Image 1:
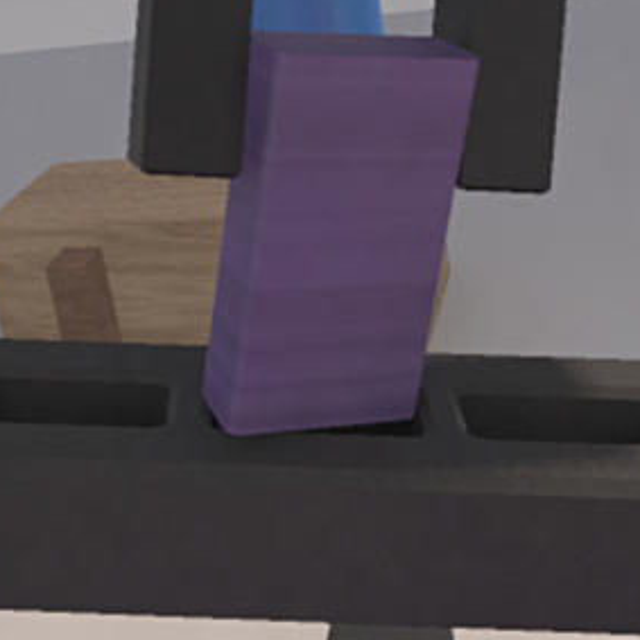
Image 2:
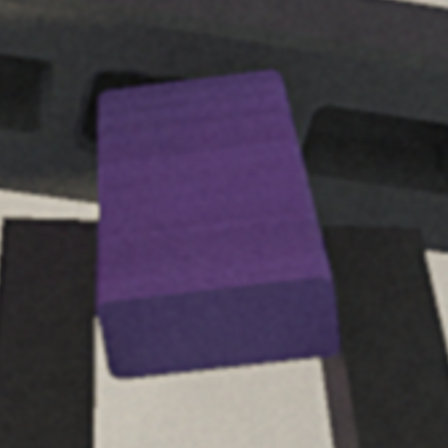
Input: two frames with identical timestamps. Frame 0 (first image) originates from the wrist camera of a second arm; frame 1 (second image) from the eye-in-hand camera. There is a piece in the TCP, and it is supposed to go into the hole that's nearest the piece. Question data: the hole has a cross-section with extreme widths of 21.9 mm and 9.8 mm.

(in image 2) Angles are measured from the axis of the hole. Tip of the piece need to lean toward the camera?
Yes
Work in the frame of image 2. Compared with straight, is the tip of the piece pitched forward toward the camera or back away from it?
The tip is pitched back away from the camera.
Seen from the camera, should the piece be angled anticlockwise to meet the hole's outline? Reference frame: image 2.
No
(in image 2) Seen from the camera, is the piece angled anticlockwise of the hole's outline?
Yes
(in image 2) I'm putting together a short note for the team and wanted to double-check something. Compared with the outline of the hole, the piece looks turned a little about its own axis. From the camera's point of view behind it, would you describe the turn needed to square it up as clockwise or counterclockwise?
Clockwise
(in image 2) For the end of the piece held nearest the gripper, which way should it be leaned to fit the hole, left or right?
right
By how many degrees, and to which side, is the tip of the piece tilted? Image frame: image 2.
5° to the right
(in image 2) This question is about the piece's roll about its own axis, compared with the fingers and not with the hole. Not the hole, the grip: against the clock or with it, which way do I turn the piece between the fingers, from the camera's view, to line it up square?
with
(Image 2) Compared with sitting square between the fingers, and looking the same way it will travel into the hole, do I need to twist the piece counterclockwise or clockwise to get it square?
clockwise
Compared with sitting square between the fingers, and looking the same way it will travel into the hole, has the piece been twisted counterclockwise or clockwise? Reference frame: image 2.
counterclockwise
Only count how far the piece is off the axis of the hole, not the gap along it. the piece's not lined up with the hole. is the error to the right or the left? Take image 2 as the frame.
to the right
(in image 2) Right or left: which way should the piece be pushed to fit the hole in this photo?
It should be pushed to the left.
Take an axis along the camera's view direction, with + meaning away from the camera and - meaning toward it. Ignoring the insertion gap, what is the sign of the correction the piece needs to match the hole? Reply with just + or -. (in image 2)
+
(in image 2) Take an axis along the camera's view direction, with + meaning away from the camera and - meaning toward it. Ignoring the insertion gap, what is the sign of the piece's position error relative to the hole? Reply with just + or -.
-
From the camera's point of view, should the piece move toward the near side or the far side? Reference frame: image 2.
Toward the far side.
